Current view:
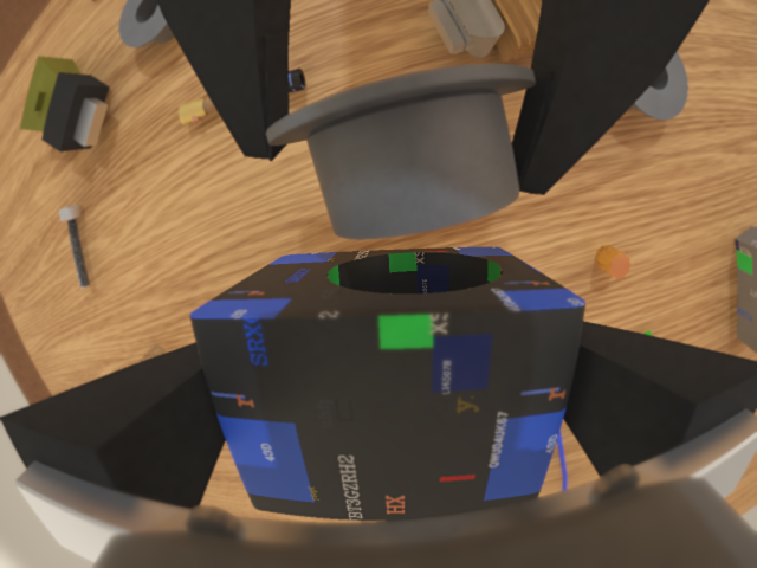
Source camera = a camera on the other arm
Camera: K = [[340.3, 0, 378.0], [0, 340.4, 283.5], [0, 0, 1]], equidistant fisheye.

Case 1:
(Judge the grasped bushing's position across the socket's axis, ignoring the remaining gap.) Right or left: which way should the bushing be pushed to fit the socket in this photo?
It should be pushed to the left.
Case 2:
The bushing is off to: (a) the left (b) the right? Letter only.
b
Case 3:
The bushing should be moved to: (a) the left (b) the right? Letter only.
a
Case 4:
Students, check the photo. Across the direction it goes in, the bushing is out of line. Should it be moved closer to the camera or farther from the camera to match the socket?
Farther
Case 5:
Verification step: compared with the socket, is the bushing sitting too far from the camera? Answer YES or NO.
NO
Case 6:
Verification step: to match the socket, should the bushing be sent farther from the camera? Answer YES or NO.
YES
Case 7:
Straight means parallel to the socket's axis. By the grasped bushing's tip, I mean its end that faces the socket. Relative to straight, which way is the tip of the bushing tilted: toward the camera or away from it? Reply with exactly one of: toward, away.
away
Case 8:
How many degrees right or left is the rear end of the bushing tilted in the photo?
10° left.
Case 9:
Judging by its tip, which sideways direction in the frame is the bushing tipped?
Right
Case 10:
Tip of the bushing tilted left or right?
Right
